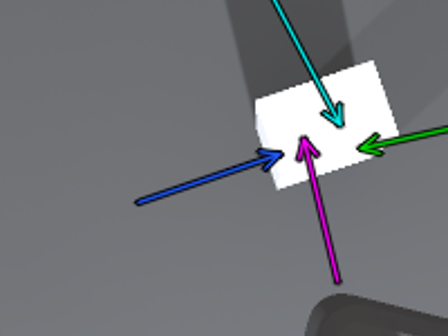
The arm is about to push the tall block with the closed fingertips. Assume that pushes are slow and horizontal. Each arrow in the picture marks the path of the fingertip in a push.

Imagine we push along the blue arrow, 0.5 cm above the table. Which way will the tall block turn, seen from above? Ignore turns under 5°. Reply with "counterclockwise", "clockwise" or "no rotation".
no rotation
